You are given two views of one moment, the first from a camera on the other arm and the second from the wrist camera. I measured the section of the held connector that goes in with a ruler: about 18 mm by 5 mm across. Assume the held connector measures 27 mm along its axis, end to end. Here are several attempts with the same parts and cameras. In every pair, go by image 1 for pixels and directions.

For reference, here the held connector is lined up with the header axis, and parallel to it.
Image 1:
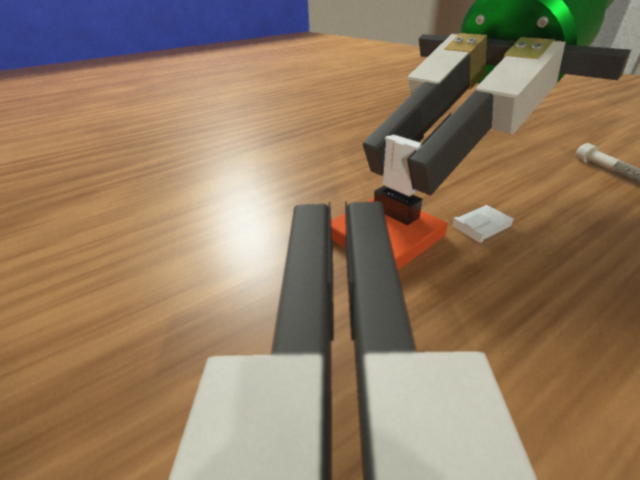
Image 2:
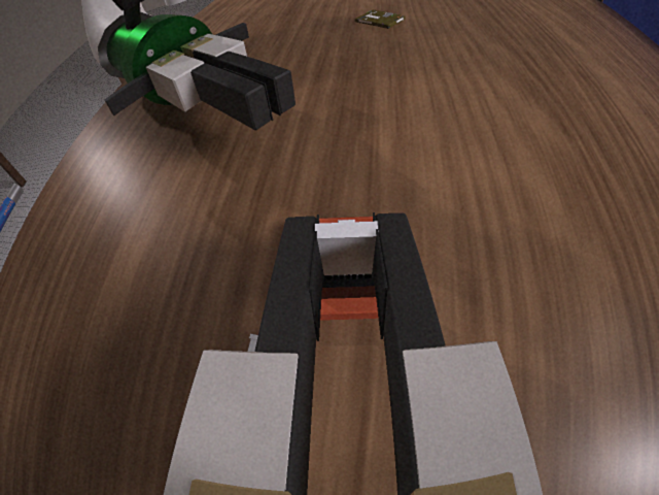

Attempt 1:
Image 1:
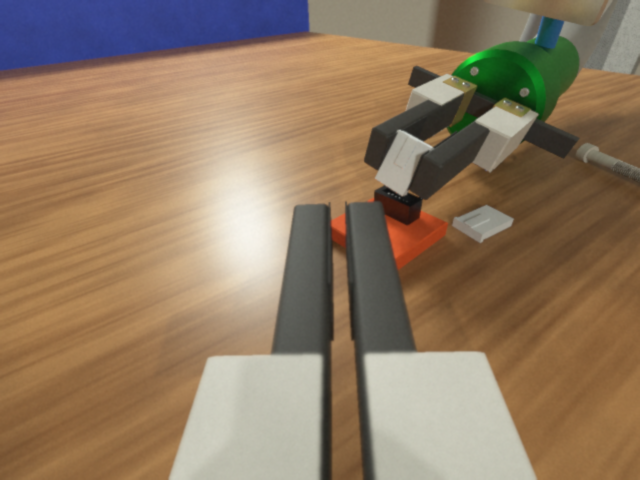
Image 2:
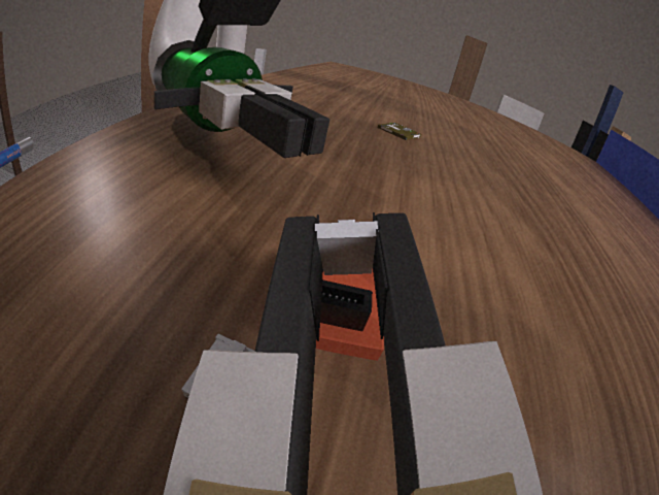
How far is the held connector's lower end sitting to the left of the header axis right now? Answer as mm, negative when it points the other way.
4.6
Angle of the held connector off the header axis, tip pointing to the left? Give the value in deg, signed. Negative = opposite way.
23
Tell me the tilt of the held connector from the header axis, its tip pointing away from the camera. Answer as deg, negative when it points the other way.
-13
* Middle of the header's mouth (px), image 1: [398, 194]
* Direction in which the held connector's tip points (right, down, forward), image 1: [-0.38, 0.80, 0.46]

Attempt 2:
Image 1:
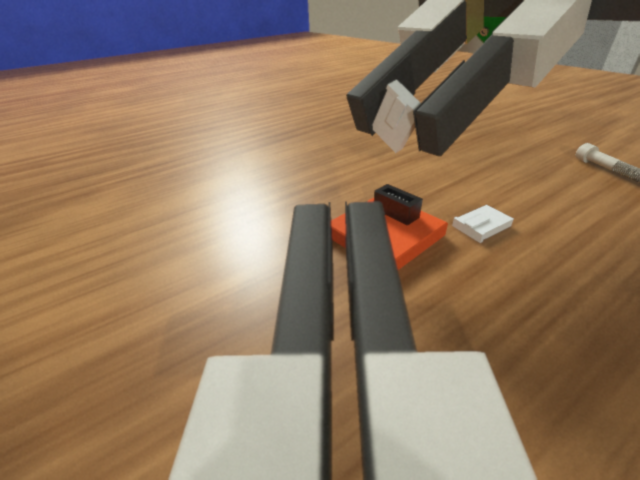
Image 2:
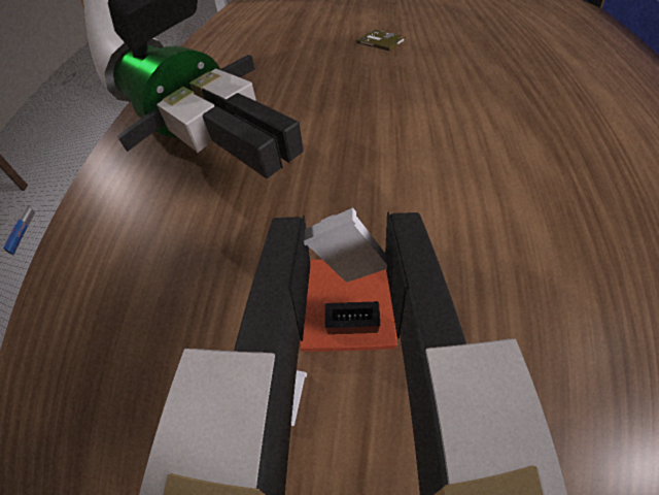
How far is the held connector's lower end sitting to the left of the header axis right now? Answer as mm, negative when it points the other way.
8.4
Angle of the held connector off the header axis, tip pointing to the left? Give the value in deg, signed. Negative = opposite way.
17
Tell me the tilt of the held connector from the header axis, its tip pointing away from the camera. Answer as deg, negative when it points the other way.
28
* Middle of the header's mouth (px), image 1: [398, 194]
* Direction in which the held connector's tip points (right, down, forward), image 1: [-0.15, 0.37, 0.92]

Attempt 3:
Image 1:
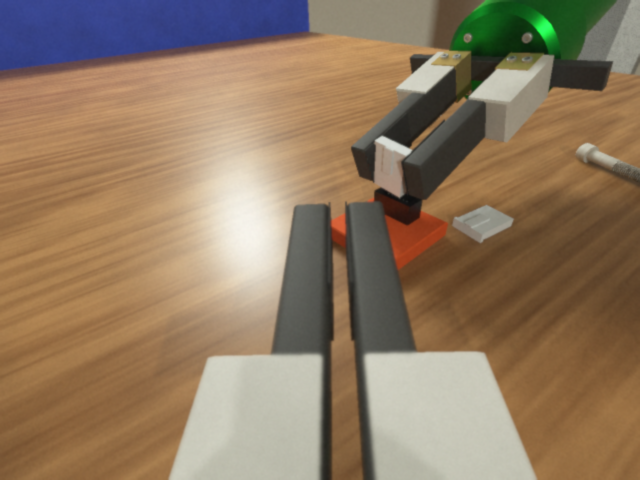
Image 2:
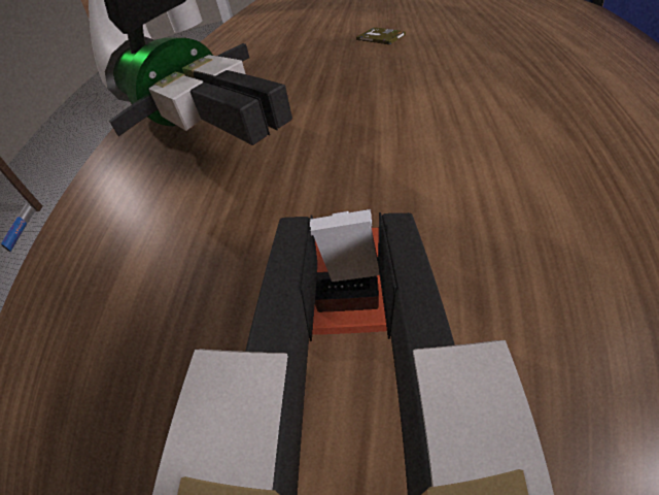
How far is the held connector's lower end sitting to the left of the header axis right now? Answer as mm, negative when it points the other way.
4.9
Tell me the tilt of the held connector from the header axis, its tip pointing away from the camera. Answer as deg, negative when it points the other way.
12
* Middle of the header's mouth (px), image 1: [398, 194]
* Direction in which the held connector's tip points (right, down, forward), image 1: [0.08, 0.66, 0.75]

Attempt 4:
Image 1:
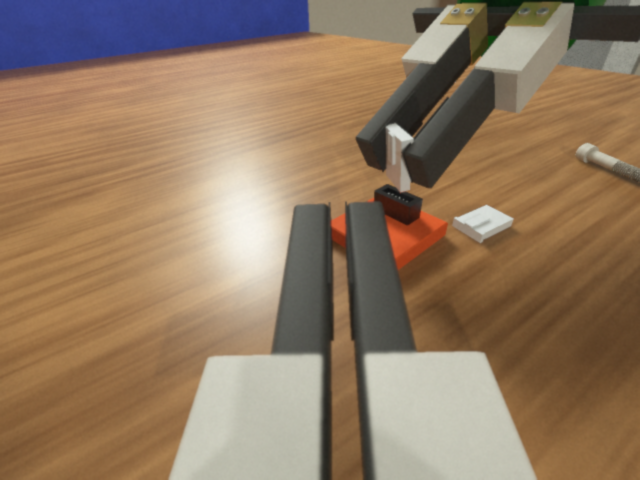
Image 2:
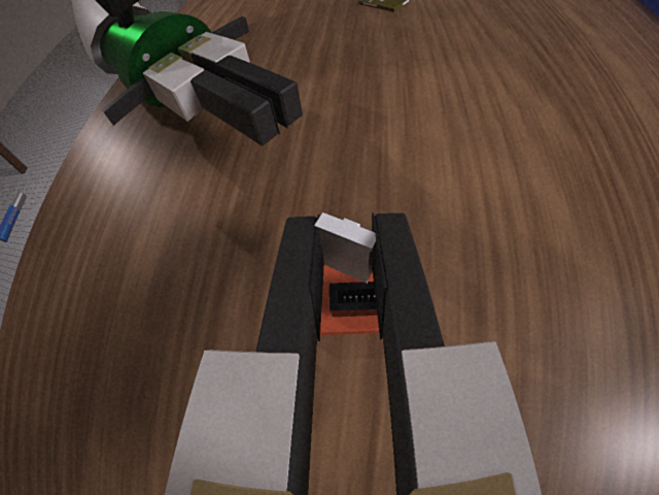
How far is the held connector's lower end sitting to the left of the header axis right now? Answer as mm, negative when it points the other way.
0.9
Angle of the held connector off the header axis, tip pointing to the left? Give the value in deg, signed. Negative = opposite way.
-4
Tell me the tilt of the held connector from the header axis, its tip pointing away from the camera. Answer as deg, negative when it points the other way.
4
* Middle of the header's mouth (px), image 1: [398, 194]
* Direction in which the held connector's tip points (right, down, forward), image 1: [0.13, 0.76, 0.64]
